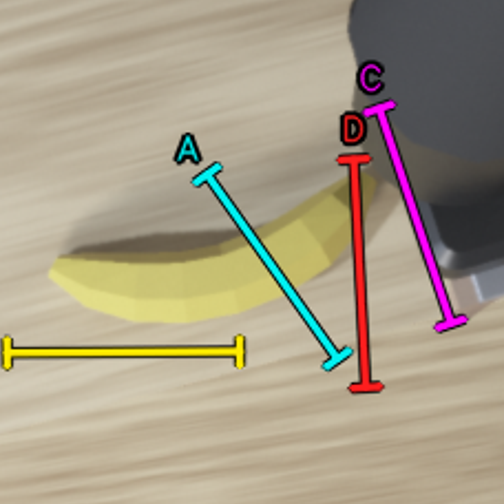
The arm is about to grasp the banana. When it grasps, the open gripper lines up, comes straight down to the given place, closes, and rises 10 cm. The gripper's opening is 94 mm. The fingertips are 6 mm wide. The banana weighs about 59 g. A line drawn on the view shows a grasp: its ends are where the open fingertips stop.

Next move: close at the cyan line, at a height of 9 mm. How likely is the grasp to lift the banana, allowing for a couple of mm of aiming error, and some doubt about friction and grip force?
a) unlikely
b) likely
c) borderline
b
